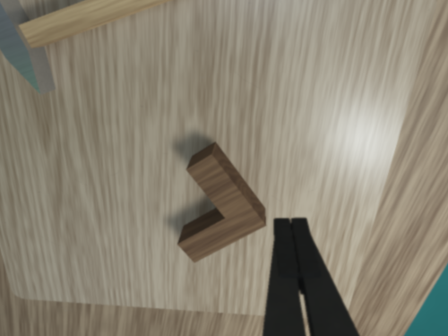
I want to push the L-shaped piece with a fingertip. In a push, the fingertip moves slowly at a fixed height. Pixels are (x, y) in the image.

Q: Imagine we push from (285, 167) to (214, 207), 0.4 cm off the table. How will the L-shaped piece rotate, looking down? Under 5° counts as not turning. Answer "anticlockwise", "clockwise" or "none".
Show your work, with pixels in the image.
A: In the image, it goes mostly left.
The center of mass is at (221, 207). Projected to the push's height, it's at (222, 201).
The push's line passes through the center of mass.
Pushing left, through the center of mass, slides it with almost no turn.
Answer: none
